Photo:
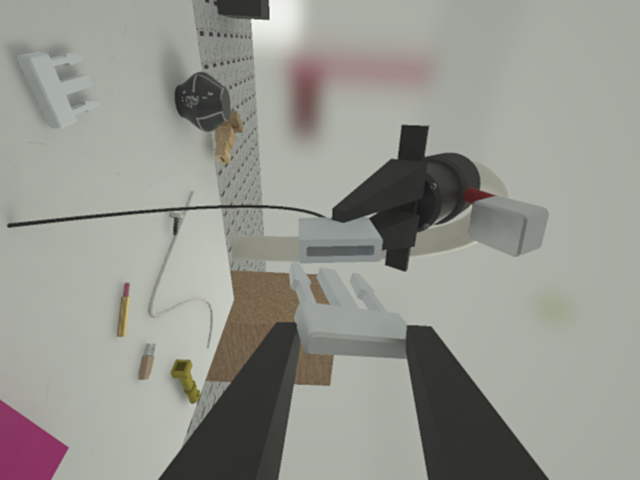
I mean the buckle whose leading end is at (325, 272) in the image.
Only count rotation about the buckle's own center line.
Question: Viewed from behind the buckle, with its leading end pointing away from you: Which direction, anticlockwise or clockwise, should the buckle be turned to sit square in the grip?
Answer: Anticlockwise
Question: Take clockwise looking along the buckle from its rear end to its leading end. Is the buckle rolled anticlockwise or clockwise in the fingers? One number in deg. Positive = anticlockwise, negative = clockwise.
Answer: -22
